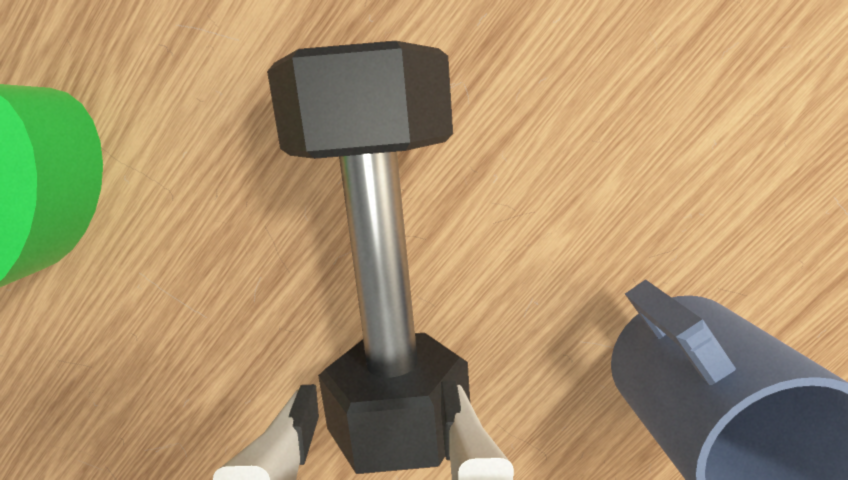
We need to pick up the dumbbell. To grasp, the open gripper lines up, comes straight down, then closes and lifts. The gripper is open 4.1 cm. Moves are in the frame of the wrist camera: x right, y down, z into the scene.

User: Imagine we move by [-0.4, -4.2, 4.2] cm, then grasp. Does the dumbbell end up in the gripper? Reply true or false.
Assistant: false

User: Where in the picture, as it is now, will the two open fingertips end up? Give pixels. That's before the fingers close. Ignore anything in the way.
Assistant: [332, 266] and [428, 264]

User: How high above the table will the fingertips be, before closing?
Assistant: 3.8 cm

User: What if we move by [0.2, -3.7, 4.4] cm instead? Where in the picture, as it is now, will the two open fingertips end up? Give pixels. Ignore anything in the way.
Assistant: [346, 277] and [441, 275]

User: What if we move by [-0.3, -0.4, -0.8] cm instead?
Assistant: [300, 397] and [430, 393]

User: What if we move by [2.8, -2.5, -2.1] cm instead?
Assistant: [397, 338] and [540, 335]

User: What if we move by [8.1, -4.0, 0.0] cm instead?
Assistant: [561, 281] and [683, 279]

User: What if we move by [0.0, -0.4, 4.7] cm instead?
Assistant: [343, 353] and [436, 351]
